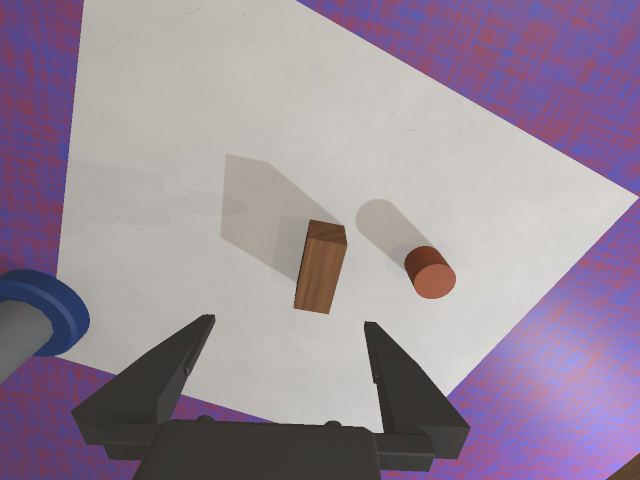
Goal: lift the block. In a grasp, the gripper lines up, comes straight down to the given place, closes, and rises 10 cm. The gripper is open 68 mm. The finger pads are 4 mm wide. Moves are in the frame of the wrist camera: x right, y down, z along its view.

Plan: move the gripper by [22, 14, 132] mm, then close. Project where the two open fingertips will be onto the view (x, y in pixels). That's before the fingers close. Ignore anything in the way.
[291, 295] and [366, 298]

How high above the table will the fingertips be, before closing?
11 mm

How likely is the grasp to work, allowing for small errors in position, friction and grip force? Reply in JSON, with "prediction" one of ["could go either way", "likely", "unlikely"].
{"prediction": "unlikely"}
